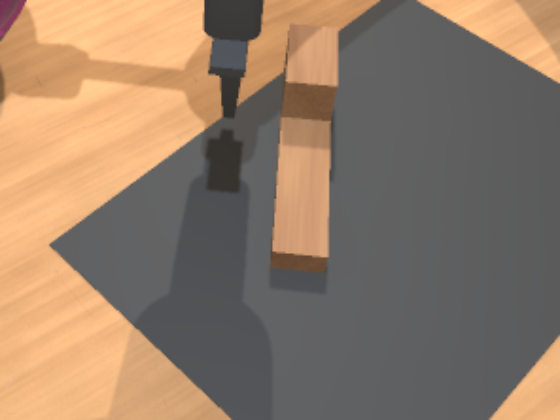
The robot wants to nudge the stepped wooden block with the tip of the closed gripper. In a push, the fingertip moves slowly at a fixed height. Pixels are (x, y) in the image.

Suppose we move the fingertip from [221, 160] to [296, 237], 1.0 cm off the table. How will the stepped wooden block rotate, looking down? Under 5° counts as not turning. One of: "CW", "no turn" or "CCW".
CCW
